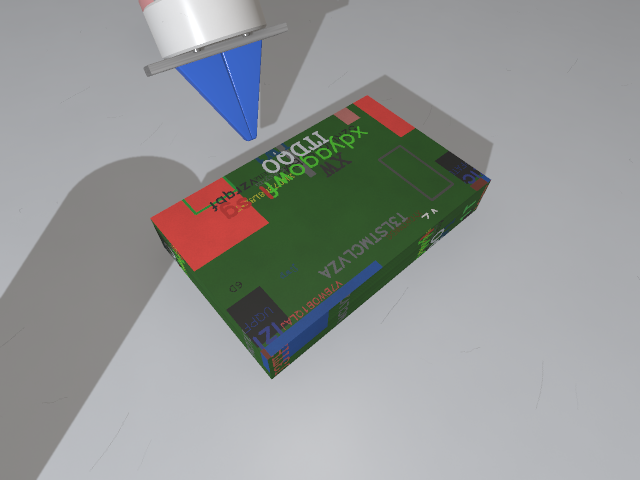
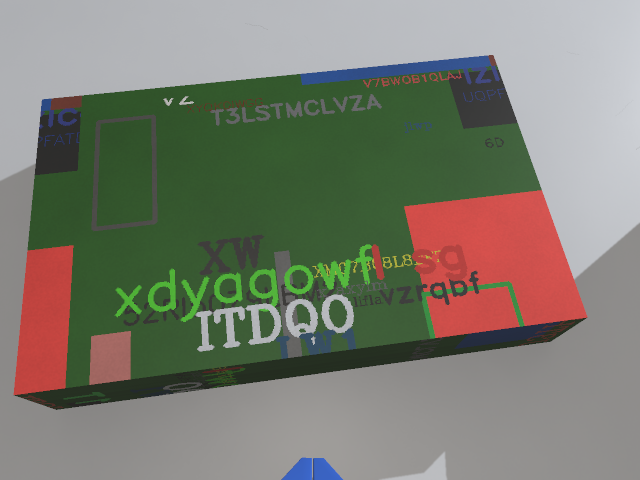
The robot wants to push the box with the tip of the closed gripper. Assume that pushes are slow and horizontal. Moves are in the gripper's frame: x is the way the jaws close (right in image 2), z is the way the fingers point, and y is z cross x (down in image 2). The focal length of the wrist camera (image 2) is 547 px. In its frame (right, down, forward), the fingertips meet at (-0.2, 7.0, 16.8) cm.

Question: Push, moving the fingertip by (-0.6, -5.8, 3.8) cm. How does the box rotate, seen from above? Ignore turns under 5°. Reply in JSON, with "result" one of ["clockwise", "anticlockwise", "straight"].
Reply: {"result": "straight"}

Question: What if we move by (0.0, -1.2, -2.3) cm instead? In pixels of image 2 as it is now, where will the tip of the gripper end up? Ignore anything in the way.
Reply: (312, 475)

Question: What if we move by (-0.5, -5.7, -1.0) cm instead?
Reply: (295, 295)
